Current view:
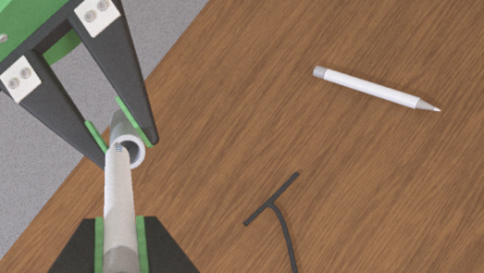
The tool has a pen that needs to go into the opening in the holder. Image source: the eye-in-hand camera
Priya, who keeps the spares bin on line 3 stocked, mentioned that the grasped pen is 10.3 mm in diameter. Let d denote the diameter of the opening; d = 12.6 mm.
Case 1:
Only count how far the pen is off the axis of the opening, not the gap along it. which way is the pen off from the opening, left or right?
left
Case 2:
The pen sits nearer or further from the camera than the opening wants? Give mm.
Nearer, 8 mm.
